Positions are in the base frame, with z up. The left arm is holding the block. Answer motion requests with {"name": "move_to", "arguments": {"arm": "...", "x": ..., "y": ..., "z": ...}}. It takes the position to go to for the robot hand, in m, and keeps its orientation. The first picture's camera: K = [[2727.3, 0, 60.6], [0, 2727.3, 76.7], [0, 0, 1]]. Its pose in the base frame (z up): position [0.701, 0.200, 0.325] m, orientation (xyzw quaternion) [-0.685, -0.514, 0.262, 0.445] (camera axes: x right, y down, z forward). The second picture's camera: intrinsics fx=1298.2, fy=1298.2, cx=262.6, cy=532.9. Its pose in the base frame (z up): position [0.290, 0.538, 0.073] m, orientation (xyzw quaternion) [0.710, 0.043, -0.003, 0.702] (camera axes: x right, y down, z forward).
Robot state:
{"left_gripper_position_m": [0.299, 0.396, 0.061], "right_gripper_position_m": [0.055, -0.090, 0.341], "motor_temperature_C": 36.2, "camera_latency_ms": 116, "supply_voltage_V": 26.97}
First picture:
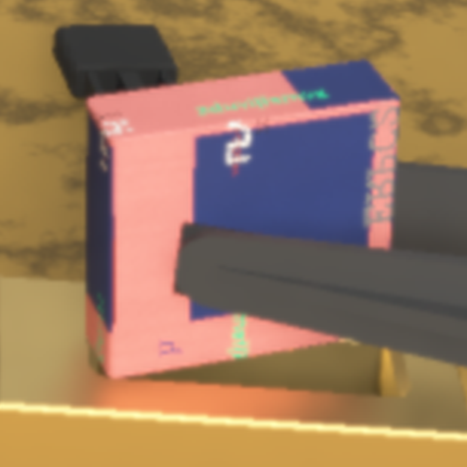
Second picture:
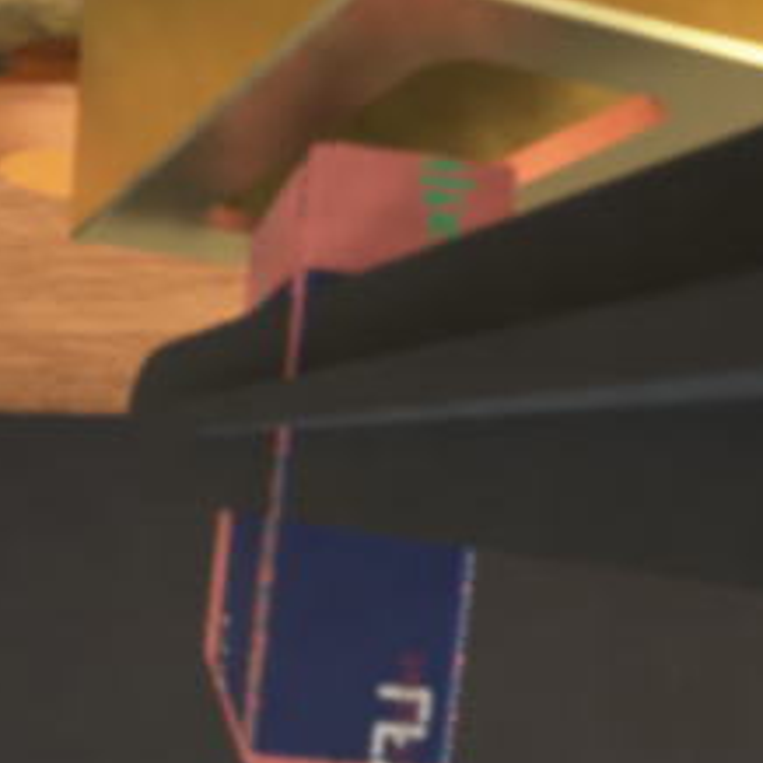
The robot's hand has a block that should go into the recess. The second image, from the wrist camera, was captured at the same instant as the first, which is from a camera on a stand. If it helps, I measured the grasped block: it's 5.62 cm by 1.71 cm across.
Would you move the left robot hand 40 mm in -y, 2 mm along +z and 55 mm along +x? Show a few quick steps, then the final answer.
Now at [0.299, 0.396, 0.061]
Move by [0.055, -0.040, 0.002]
x: 0.299 + 0.055 = 0.354
y: 0.396 - 0.040 = 0.356
z: 0.061 + 0.002 = 0.063
So: {"name": "move_to", "arguments": {"arm": "left", "x": 0.354, "y": 0.356, "z": 0.063}}
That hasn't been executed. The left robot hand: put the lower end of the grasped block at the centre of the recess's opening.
{"name": "move_to", "arguments": {"arm": "left", "x": 0.302, "y": 0.398, "z": 0.058}}
